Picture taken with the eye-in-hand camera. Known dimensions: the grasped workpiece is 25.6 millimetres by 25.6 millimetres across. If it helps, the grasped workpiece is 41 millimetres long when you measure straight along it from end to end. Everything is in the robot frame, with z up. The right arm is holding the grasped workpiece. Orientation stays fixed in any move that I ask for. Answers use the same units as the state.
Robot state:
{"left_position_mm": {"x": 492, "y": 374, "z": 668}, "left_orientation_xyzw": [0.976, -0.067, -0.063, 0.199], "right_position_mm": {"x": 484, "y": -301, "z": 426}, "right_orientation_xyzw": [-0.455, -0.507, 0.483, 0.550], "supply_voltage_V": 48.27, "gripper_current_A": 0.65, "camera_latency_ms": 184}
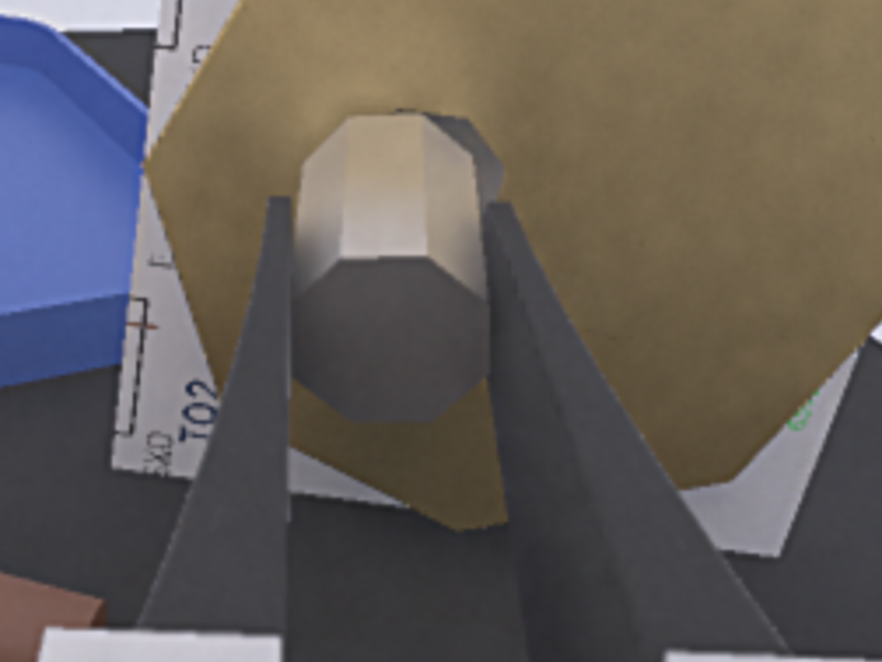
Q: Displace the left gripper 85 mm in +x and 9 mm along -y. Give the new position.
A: {"x": 577, "y": 365, "z": 668}
